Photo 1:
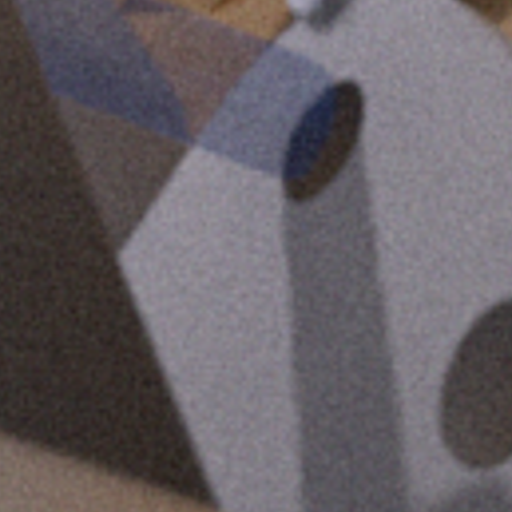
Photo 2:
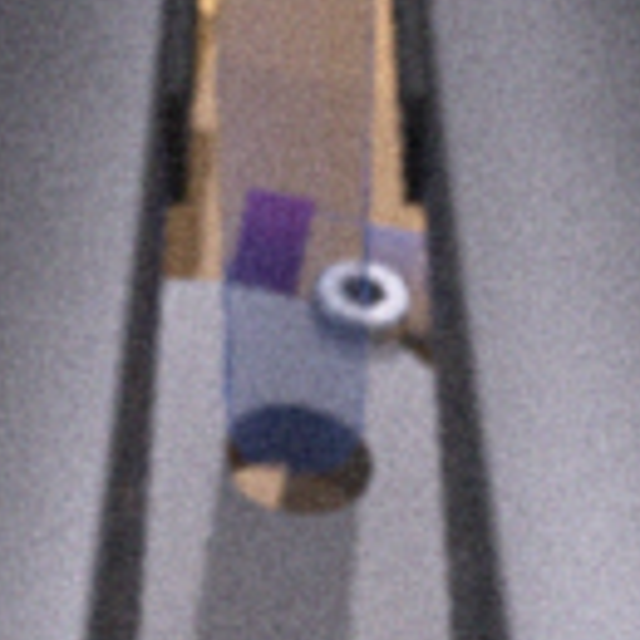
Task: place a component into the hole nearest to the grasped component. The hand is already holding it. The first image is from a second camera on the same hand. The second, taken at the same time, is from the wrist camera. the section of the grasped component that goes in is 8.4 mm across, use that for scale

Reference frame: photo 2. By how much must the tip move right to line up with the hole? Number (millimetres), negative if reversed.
0.6

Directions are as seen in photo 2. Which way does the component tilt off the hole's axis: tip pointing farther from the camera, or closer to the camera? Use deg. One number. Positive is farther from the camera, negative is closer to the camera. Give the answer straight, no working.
5

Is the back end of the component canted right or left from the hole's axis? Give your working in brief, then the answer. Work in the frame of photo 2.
Tip at [295, 428]
30 mm back along its center line: [295, 29]
If it were straight, that would be at [386, 18]
The difference has a component of 85.9 px left
At about 18.86 px/mm, that's 85.9 / 18.86 = 4.6 mm
Its back end leans asin(4.6 / 30) = 9° that way, so its tip points right
So: Left

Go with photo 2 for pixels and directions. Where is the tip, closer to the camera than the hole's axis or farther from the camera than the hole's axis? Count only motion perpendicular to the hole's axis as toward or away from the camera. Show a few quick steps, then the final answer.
Photo 2: tip at [295, 428], hole at [299, 457]
Photo 1: tip at [307, 123], hole at [322, 139]
Let g be the gap along the axis, d the offset away from photo 2's camera, and s the offset to the right in photo 2
s ≈ -0.6 mm
In photo 2 it looks 1.6 mm out along the axis: 0.72 g + 0.69 d = 1.6
In photo 1 it looks -0.4 mm across the axis (down is positive): -0.61 d - 0.79 s = -0.4
Solving: g = 0.8 mm, d = 1.4 mm
So: Farther
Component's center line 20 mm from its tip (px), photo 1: [51, 22]
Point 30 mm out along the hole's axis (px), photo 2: [391, 47]
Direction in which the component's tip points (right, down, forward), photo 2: [0.00, 0.83, 0.56]
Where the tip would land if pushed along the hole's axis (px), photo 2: [293, 438]
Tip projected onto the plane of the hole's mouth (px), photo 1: [316, 129]

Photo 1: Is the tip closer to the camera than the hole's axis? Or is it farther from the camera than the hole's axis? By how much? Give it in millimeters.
Farther, 1.5 mm

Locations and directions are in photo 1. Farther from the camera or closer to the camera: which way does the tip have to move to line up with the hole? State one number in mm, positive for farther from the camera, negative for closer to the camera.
-1.5
